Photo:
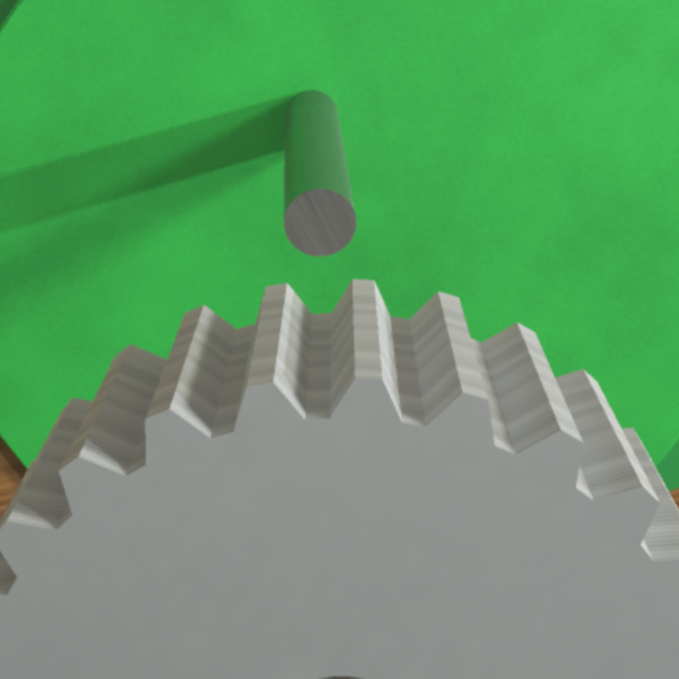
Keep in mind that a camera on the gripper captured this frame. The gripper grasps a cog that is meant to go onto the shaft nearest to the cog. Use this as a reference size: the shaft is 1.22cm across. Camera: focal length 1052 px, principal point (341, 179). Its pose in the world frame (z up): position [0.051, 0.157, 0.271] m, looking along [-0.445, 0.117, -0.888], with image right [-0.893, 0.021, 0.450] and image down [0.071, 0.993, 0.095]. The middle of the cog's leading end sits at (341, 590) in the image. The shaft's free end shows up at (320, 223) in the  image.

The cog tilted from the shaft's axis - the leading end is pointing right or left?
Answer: right
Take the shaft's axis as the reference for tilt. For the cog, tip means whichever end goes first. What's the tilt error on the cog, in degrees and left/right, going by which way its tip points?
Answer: 3° right
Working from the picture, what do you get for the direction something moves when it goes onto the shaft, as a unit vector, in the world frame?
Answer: [-0.40, -0.21, -0.89]
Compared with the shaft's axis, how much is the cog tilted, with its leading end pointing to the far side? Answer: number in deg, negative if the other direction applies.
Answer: 4
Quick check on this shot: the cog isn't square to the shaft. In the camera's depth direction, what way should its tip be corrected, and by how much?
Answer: Toward the camera, 4°
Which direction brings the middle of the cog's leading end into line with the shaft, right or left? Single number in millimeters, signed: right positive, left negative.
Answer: 0.8
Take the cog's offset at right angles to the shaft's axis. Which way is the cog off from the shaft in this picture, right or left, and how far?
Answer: Left, 0.8 mm
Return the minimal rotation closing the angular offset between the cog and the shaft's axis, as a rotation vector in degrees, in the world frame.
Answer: [-3, -3, 2]
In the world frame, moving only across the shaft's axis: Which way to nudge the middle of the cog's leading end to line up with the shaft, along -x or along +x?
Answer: -x
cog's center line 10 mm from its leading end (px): (341, 671)
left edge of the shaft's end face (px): (284, 225)
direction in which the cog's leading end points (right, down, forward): [0.00, -0.26, 0.96]
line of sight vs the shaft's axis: 21°
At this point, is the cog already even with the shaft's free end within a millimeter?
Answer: no
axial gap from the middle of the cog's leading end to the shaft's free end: 88.4 mm
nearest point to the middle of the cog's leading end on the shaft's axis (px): (350, 586)
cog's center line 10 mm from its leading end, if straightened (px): (347, 677)
